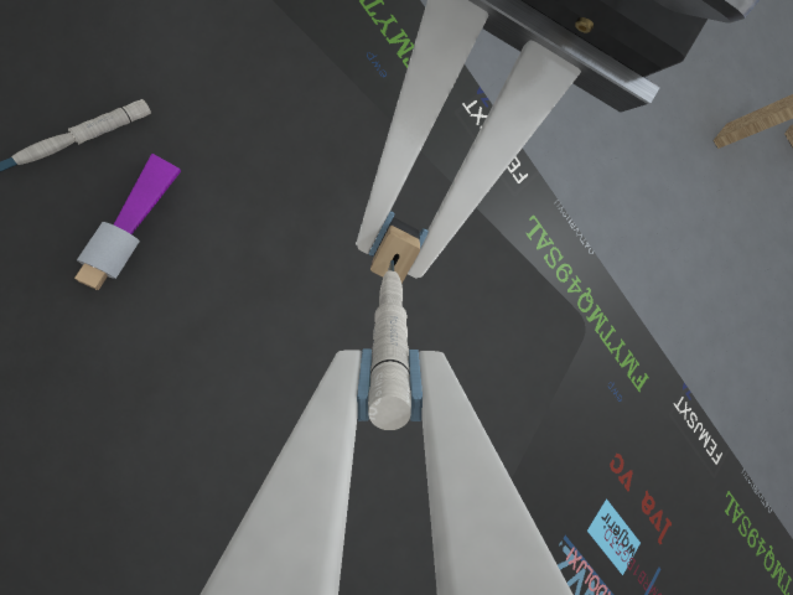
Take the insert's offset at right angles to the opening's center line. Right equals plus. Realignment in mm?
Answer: 1 mm
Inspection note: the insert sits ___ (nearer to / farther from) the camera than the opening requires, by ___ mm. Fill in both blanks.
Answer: Farther from, 1 mm
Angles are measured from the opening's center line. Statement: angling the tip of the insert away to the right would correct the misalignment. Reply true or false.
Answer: true
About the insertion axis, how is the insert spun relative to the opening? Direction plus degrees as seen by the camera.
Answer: CCW 14°
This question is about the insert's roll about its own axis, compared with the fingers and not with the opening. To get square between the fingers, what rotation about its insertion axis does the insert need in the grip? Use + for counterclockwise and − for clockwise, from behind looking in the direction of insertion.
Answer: 13°
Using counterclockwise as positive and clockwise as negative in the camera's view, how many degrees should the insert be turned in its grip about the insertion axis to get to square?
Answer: +13°
